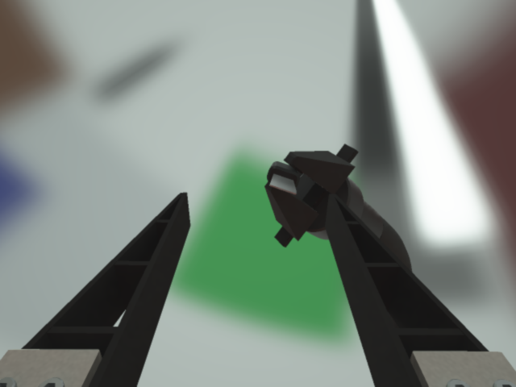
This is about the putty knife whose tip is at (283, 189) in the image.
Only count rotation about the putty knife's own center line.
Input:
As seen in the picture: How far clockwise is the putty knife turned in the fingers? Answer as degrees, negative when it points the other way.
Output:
-17

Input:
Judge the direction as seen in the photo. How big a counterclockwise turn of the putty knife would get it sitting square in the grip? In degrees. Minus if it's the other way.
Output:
-17
